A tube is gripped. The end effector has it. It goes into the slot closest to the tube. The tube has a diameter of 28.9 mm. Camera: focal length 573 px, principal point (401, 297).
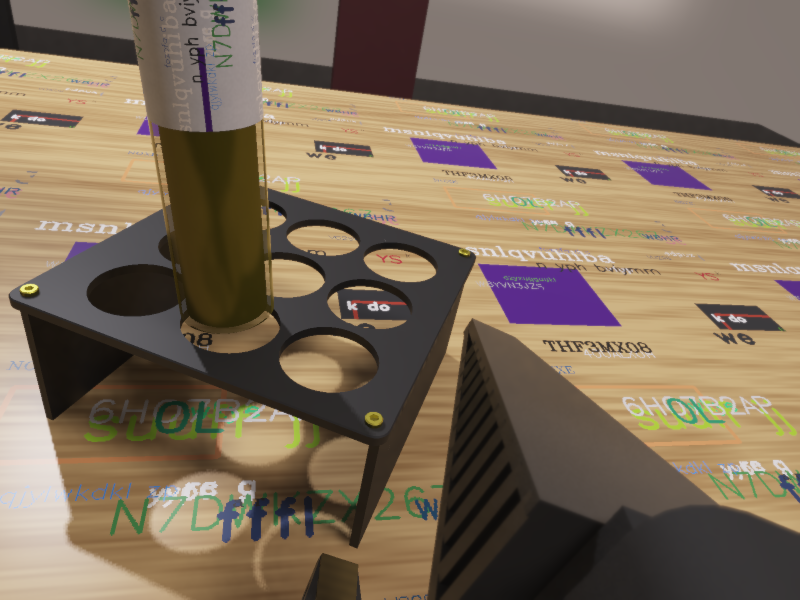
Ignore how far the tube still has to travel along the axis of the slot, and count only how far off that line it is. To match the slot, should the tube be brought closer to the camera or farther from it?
Closer

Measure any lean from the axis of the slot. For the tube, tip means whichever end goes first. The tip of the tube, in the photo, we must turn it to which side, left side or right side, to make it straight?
left

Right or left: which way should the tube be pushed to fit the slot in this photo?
It should be pushed to the right.

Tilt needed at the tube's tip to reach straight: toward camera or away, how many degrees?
Away, 2°

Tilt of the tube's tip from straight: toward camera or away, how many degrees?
Toward, 2°

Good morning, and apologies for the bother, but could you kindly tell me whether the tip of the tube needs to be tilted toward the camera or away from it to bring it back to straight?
Away
